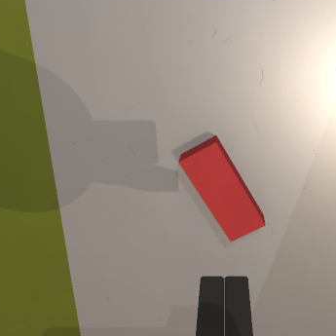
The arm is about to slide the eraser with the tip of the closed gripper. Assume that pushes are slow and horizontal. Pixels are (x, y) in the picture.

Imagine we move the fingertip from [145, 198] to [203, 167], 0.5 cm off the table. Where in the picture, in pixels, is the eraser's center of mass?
[223, 190]

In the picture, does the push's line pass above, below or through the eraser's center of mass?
Above it

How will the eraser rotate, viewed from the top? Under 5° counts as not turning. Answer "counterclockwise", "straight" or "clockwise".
clockwise
